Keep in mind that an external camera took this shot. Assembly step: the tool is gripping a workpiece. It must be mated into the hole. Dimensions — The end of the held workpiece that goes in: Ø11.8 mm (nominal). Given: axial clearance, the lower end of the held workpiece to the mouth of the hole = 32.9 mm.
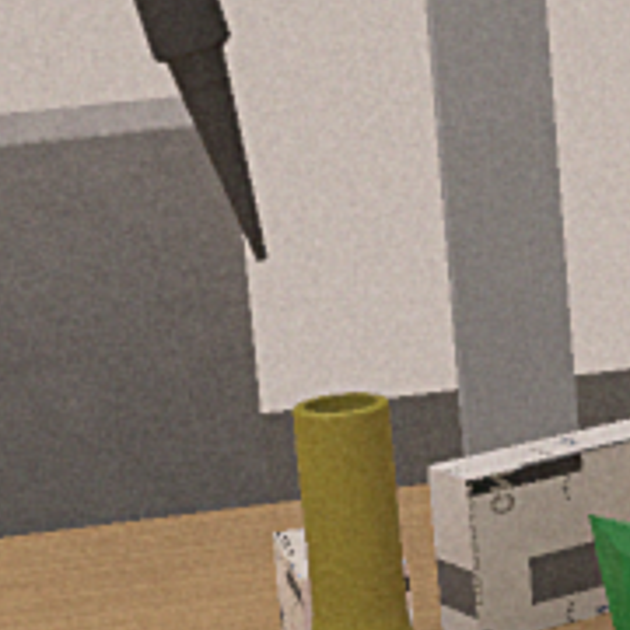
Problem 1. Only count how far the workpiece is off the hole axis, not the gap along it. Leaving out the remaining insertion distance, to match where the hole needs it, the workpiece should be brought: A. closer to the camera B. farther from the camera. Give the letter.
B

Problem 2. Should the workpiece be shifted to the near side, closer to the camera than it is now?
No

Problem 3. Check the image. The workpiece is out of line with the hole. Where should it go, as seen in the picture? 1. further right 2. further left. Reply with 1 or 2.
1

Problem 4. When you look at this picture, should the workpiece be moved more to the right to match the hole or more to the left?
right
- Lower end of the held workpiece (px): [262, 260]
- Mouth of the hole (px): [340, 403]
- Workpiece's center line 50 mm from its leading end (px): [182, 17]
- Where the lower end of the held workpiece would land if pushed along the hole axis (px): [278, 422]
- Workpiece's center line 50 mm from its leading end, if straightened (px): [237, 6]
